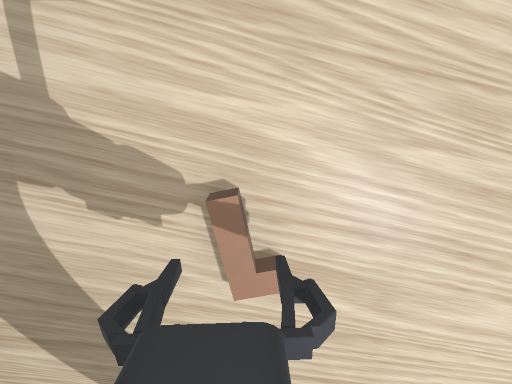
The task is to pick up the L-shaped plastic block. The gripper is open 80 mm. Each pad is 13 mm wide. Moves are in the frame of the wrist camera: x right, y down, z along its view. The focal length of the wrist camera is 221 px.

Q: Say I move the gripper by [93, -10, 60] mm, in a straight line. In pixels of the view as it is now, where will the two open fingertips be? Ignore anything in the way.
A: [282, 238] and [353, 235]

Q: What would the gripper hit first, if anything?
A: The L-shaped plastic block
